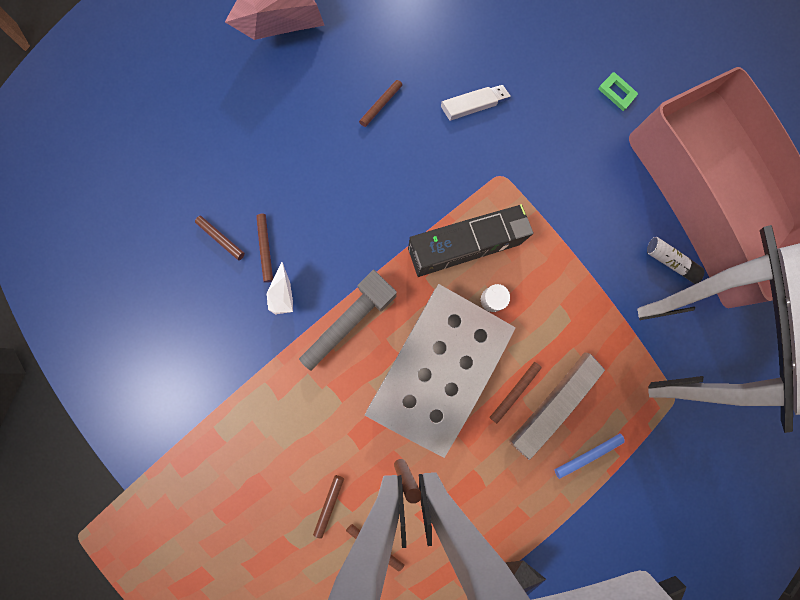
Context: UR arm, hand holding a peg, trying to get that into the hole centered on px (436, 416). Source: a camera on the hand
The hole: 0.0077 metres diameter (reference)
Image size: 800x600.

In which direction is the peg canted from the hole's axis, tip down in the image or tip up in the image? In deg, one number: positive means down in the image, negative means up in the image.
0

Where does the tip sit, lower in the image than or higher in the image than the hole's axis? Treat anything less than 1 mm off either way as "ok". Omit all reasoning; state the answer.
lower

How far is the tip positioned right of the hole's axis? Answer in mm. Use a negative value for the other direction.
-21

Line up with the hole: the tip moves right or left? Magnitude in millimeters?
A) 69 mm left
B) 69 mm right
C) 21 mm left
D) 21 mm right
D

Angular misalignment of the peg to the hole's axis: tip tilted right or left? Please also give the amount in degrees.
left, 5 degrees
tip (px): (400, 465)
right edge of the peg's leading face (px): (406, 464)
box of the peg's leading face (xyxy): [393, 458, 406, 471]
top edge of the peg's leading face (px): (400, 458)
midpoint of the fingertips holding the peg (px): (410, 484)
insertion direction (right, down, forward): [-0.02, 0.13, 0.99]
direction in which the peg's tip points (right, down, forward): [-0.11, 0.13, 0.99]
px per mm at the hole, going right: 1.8

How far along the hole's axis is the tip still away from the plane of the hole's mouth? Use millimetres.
Unclear when looking along the axis: probably 26 to 50 mm. A look from the side would help.
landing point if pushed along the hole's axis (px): (399, 450)
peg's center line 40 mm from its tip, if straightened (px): (402, 492)
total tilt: 5 degrees
